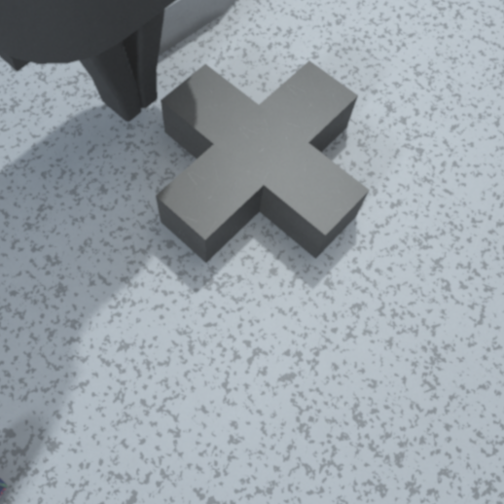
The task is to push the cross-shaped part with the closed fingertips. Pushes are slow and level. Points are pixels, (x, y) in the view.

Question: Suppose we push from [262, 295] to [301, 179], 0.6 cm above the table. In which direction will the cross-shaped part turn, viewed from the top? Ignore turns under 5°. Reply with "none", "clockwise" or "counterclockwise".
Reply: counterclockwise
